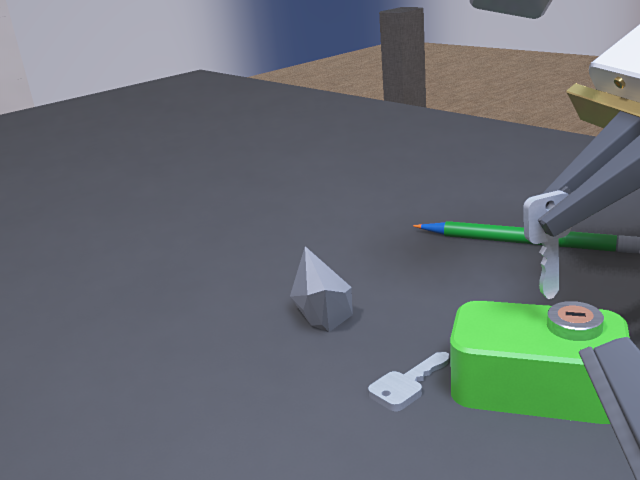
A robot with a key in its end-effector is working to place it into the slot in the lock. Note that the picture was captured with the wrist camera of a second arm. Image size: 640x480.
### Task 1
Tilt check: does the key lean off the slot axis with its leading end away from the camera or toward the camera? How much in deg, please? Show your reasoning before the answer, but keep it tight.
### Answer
Leading end at [549, 297]
30 mm back along its center line: [547, 228]
If it were straight, that would be at [552, 229]
The difference has a component of 0.4 px away from the camera
At about 1.07 px/mm, that's 0.4 / 1.07 = 0.4 mm
Its back end leans asin(0.4 / 30) = 1° that way, so its leading end points toward the camera
Final answer: 1 deg toward
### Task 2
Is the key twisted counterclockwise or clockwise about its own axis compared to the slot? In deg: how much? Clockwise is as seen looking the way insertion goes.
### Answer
33 deg counterclockwise
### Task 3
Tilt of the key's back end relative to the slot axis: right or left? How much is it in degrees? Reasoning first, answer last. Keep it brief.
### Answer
Leading end at [549, 297]
30 mm back along its center line: [547, 228]
If it were straight, that would be at [552, 229]
The difference has a component of 5.1 px left
At about 2.75 px/mm, that's 5.1 / 2.75 = 1.9 mm
Its back end leans asin(1.9 / 30) = 4° that way, so its leading end points right
Final answer: 4 deg left
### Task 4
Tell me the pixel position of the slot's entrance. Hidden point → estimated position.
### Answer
[575, 314]
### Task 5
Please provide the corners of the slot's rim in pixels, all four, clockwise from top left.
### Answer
[565, 311], [585, 313], [585, 316], [565, 315]
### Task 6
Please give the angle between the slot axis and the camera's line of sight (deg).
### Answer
59
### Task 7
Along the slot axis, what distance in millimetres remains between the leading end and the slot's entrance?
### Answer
6.9 mm
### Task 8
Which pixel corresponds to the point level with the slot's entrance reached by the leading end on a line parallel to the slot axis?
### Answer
[548, 312]
